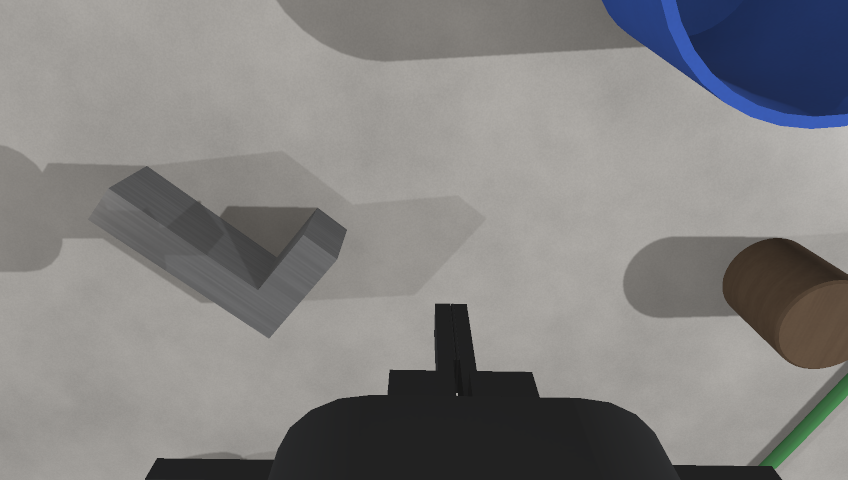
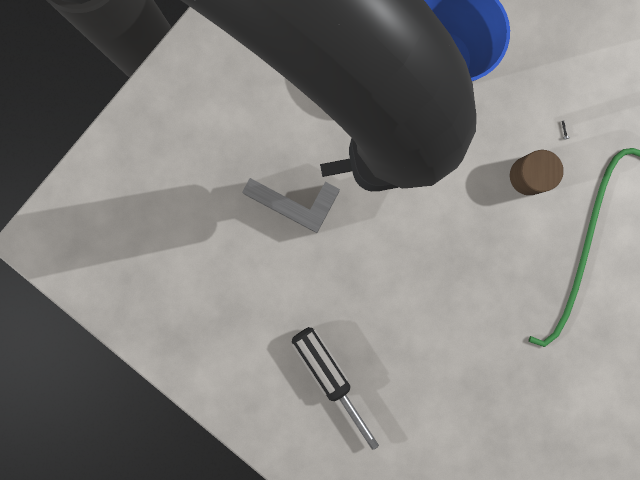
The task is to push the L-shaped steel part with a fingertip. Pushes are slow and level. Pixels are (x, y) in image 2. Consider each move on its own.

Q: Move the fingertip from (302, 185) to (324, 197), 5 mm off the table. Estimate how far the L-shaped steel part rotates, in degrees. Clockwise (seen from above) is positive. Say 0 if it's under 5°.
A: 11

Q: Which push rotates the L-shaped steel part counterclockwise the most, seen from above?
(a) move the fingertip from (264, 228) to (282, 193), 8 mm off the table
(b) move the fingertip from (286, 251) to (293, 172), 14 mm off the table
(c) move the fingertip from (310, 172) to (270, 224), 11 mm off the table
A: (c)

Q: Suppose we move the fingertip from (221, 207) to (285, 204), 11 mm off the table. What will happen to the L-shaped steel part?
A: It slides, and turns clockwise by about 20° (seen from above).

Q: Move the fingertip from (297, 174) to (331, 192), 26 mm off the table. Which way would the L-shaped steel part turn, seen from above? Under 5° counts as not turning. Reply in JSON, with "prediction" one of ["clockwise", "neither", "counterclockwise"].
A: {"prediction": "clockwise"}

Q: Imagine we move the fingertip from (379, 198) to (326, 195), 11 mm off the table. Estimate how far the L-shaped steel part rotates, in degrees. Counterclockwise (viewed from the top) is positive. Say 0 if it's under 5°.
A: 11

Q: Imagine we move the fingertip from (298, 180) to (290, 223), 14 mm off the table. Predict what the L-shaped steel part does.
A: It slides, and turns counterclockwise by about 30° (seen from above).

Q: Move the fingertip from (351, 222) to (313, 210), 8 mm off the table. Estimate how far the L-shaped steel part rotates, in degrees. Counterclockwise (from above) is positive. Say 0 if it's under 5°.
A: 0

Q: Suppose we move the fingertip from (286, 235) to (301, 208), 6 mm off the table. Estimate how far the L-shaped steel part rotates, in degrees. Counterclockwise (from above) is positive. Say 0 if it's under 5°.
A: 22

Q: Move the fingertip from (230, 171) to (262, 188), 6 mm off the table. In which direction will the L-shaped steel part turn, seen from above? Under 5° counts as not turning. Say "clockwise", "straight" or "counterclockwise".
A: straight

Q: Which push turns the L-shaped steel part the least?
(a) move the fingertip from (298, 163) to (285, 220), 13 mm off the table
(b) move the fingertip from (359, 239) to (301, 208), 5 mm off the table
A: (b)

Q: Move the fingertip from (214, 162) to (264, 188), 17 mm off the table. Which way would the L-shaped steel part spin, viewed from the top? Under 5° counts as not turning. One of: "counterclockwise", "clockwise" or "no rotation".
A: no rotation

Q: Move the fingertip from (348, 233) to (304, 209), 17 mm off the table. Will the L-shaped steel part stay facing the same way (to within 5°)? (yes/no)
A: yes

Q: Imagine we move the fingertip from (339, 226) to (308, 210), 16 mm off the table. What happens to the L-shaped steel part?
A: It slides along with almost no turn.
